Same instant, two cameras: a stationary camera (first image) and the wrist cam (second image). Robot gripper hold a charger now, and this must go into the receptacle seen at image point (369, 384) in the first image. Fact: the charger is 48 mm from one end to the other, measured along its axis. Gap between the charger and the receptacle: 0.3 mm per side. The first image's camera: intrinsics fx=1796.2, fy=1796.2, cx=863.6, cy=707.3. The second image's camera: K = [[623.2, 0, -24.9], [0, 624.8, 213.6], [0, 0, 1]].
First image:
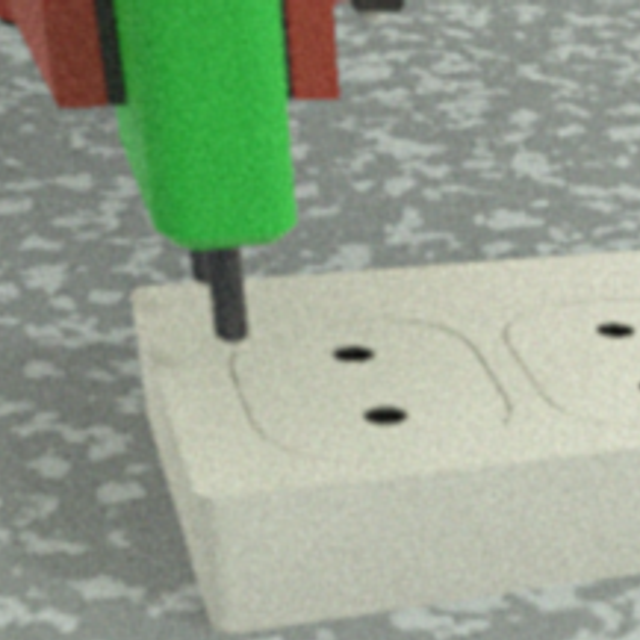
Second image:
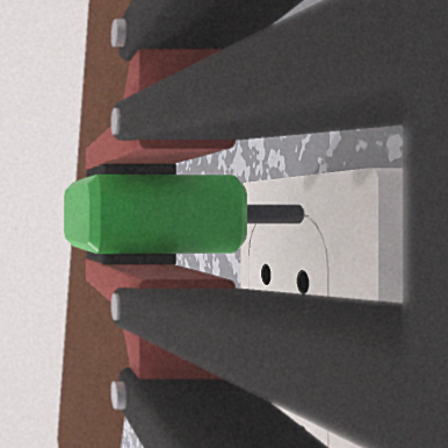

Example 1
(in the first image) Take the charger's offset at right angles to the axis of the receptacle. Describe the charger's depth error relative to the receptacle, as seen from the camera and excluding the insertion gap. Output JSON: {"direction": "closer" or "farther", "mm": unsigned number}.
{"direction": "farther", "mm": 9.7}
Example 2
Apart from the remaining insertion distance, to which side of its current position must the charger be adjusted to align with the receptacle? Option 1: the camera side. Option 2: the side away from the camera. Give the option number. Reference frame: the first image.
1
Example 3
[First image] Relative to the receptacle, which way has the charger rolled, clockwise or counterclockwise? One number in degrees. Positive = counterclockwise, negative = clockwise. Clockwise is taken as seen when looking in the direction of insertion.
0
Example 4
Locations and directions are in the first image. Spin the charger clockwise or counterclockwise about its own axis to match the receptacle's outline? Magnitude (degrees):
0°
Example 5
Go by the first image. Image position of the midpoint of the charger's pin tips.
(220, 308)
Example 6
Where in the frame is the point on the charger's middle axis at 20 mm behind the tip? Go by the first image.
(203, 159)
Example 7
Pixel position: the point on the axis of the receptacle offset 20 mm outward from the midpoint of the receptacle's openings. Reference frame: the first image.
(359, 239)
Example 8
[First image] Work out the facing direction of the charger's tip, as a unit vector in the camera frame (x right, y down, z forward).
[-0.10, 0.81, 0.58]
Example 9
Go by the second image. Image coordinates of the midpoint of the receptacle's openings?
(283, 278)
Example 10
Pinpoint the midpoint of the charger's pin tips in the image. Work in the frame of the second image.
(279, 214)
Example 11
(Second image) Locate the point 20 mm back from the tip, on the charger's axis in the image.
(195, 214)
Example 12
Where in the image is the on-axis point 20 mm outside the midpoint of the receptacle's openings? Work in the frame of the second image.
(205, 278)
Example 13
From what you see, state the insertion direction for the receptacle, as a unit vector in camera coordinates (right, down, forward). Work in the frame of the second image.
[1.00, 0.00, 0.00]
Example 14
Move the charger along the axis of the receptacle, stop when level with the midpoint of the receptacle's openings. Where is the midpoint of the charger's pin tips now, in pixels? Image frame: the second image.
(308, 214)
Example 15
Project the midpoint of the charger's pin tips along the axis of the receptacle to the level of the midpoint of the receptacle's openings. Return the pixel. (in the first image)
(225, 356)
